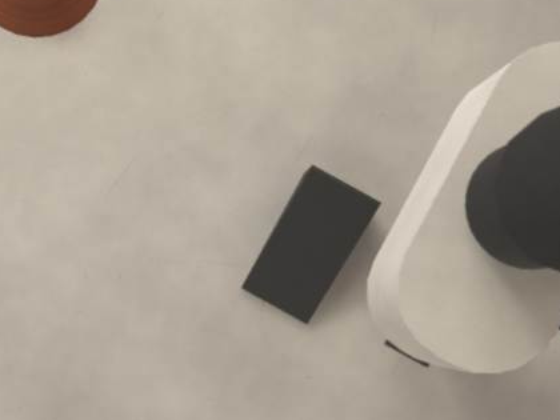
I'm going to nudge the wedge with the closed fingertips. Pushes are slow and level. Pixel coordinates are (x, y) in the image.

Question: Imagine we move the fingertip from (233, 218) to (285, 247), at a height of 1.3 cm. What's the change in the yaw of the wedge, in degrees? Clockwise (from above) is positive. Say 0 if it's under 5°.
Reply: -15

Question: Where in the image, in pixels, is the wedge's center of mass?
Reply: (317, 230)

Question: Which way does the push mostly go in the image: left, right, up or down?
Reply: right
